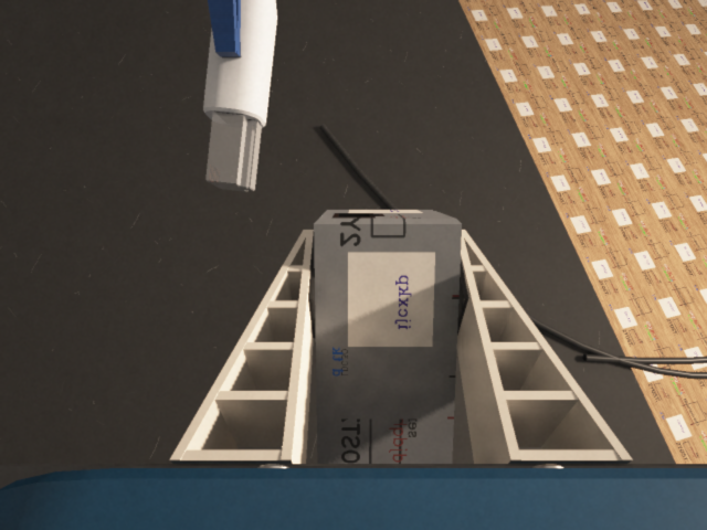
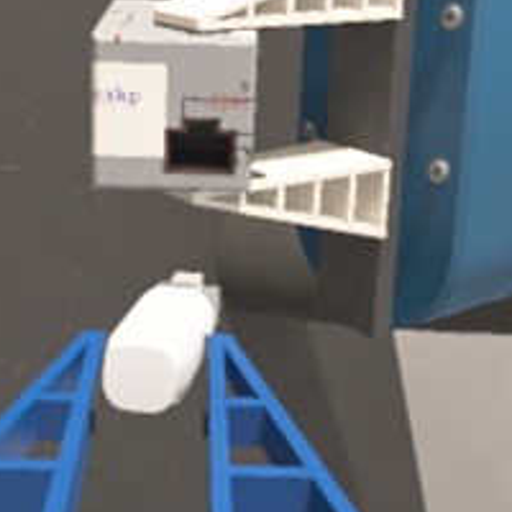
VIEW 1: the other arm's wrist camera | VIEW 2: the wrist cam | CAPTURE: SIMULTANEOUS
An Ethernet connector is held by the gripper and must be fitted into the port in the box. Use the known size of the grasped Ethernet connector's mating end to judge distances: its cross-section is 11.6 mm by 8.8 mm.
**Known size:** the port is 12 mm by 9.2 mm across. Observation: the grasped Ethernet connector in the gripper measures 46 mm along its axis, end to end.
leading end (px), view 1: [228, 187]
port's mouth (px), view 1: [353, 215]
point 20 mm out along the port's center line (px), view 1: [353, 122]
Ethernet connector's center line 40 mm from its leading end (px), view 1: [247, 8]
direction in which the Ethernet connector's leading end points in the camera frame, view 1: [-0.11, 0.99, 0.02]
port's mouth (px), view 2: [200, 151]
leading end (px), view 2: [189, 301]
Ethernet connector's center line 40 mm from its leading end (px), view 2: [147, 366]
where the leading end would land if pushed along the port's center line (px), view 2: [189, 289]
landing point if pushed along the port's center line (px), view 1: [229, 214]

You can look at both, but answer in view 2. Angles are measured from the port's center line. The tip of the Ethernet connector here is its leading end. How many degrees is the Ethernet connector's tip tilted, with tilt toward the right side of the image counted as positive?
9°

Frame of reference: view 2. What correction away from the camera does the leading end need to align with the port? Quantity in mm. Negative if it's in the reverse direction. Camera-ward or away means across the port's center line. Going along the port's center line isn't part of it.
-28

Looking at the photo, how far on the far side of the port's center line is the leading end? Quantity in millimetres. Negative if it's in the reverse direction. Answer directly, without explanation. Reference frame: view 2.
+28

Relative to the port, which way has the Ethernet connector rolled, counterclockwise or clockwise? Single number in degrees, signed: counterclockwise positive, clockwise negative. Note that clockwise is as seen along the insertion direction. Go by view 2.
0

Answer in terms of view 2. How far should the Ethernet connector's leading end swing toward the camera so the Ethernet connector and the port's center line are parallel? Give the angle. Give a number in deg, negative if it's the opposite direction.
+7

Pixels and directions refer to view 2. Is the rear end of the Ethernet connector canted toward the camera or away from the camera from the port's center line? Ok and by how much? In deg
toward, 7 degrees

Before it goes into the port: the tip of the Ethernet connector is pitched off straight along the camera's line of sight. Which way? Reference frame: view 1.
Toward the lens

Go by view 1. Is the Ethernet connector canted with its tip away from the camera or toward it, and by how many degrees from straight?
Tip toward the camera, 8°
